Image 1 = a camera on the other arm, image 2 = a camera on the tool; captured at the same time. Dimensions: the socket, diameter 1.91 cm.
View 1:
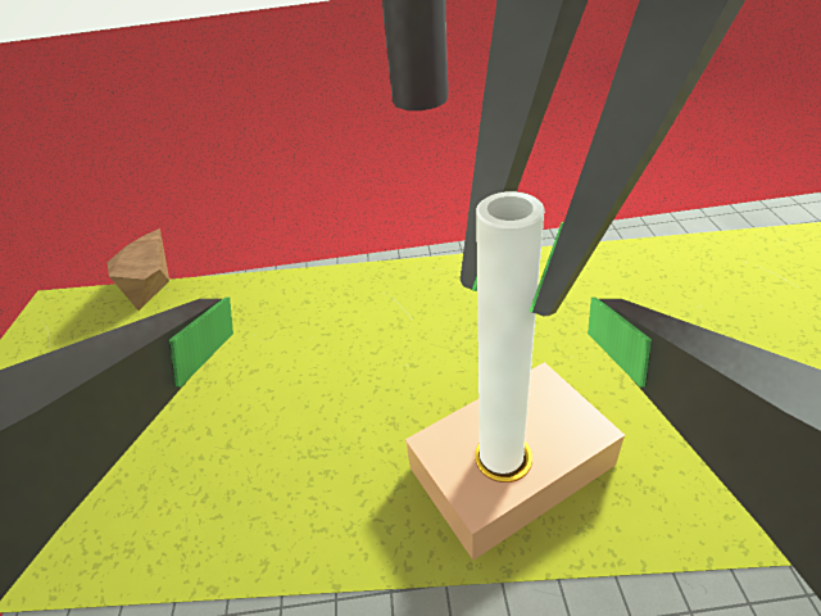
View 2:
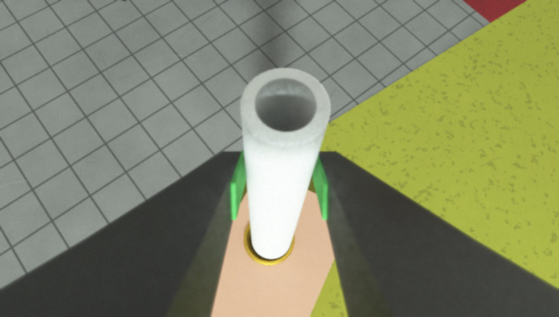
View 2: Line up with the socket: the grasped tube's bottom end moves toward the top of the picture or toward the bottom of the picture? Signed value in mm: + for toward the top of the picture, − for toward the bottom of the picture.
0.0
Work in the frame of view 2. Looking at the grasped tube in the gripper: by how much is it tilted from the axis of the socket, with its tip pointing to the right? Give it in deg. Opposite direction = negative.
0.0
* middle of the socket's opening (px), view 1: (503, 455)
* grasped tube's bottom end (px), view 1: (501, 453)
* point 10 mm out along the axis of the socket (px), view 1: (504, 441)
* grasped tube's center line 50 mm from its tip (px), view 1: (504, 378)
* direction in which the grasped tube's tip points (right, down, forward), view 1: [0.09, 0.74, 0.67]
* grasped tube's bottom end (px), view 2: (271, 238)
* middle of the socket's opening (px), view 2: (269, 238)
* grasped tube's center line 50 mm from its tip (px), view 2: (274, 207)
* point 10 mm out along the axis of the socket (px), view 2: (269, 233)
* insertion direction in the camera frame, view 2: [-0.04, 0.40, 0.92]
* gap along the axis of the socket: 0.2 mm
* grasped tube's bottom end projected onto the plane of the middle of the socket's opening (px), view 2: (271, 238)
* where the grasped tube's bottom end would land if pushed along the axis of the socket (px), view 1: (501, 453)
